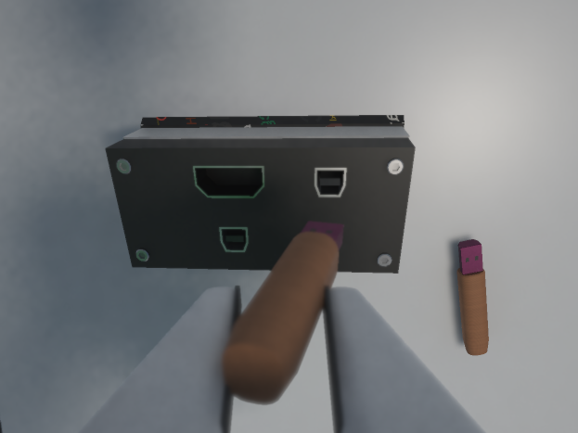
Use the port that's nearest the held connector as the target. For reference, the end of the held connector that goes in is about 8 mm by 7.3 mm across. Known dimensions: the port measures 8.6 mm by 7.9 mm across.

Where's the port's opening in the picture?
(330,182)
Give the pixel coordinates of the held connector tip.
(325,237)
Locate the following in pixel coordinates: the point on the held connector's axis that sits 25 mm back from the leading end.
(299,286)
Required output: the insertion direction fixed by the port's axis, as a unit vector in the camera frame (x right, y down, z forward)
[0.09, -0.55, 0.83]
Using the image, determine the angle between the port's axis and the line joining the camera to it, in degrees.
15°
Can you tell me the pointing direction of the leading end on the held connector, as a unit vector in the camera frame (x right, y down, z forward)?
[0.27, -0.53, 0.81]
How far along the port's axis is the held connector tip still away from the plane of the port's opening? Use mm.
Unclear when looking along the axis: about 42 to 58 mm. A look from the side would help.
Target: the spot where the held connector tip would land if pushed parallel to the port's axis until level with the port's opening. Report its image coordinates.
(327,179)
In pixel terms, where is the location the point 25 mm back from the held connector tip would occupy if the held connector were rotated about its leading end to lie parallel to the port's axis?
(323,289)
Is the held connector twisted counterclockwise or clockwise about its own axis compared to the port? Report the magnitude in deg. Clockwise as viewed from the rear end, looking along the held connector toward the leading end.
Clockwise, 1°
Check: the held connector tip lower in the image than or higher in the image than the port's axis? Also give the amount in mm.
Higher, 0.9 mm
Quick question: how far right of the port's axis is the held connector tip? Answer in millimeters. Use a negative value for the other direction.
-0.9
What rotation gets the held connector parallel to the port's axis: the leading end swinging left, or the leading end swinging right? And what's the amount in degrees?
Left, 10°
